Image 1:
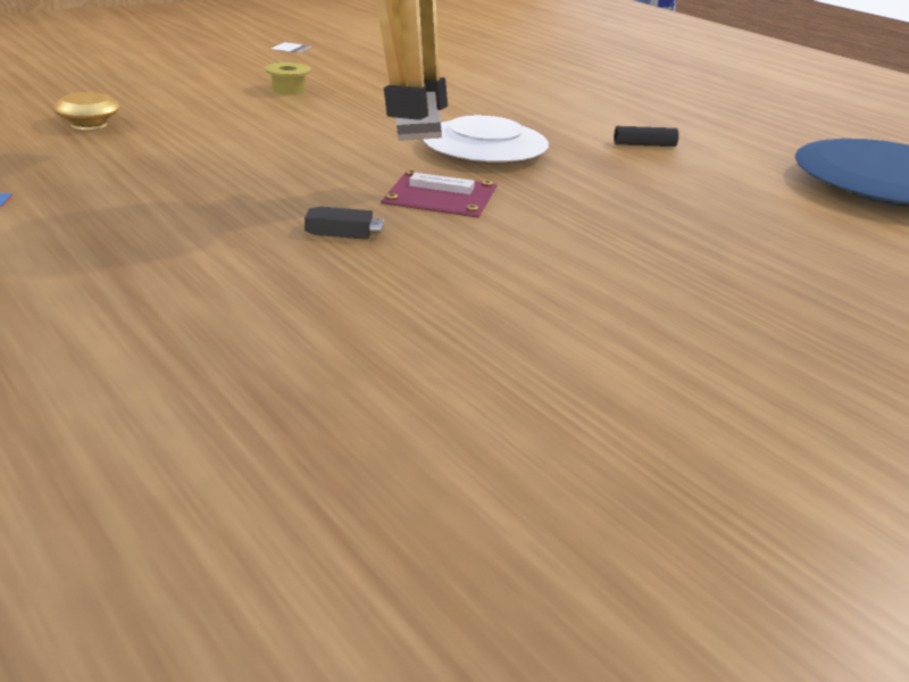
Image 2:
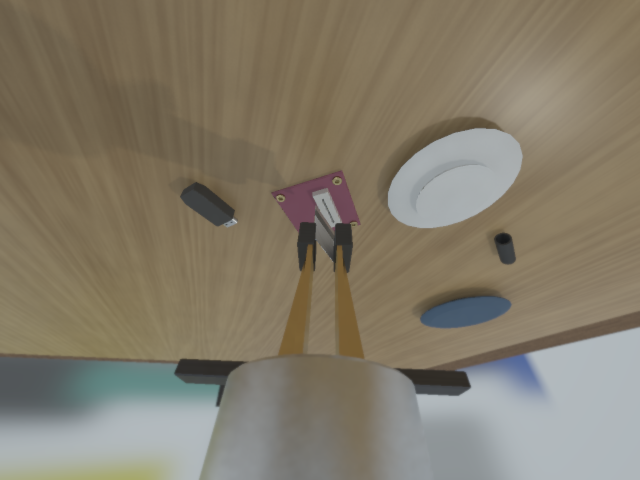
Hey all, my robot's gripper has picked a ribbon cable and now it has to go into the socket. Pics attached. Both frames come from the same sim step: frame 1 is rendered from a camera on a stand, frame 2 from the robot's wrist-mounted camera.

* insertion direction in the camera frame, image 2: [-0.03, -0.79, 0.61]
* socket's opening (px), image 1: x=442, y=179
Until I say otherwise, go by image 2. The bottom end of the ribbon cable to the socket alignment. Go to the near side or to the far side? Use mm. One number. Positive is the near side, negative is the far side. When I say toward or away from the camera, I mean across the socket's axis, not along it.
-15.8
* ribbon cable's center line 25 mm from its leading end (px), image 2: x=324, y=246
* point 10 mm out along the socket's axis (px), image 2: x=329, y=221
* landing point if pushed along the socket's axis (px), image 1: x=418, y=174
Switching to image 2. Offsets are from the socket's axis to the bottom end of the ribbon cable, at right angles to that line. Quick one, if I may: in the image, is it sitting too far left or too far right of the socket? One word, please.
left
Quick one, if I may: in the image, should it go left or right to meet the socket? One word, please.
right
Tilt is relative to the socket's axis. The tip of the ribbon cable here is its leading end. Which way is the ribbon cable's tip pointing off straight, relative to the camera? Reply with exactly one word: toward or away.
away
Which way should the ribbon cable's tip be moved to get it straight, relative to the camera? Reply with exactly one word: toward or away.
toward
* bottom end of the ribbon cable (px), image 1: x=420, y=139
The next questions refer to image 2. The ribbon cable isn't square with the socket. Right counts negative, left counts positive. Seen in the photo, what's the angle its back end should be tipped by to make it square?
-3°
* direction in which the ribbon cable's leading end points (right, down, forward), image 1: [0.09, 0.88, 0.47]
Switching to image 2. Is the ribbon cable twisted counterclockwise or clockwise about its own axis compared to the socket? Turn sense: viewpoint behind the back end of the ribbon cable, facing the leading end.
counterclockwise
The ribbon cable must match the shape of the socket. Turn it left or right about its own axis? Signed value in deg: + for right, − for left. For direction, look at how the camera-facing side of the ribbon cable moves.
+9
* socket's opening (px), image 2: x=328, y=211
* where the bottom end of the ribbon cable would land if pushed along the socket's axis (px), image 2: x=324, y=197
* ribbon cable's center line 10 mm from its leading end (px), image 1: x=418, y=123
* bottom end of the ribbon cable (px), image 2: x=325, y=219
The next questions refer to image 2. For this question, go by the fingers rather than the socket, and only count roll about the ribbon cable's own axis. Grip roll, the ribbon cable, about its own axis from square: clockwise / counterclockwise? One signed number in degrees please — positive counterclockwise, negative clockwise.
+29
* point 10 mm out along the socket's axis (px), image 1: x=443, y=164
